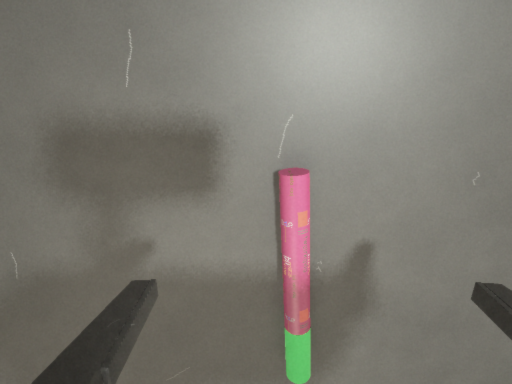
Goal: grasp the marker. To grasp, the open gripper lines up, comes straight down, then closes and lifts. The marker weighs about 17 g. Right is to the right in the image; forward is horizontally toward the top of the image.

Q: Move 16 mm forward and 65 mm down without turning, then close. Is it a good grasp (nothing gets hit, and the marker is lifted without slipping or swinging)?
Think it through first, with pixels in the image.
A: Open fingertips: (193, 185) and (396, 186)
Their height above the table: 7 mm
Way in: clear.
The fingers overlap it by 9 mm from their tips.
Width at the pads: 15 mm
Once gripped, the pads press on it head-on.
Weight: about 17 g
Center of mass: (296, 285), 62 mm horizontally from the middle of where it's gripped
The pads can hold that.
Answer: Yes.

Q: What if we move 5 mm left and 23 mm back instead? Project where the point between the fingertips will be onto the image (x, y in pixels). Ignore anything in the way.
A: (296, 340)

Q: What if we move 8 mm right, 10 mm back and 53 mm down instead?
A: (310, 240)

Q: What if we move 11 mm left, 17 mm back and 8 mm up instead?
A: (283, 345)

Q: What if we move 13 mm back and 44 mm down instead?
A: (297, 255)

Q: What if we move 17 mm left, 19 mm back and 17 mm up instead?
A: (263, 375)

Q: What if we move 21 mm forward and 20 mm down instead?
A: (308, 210)
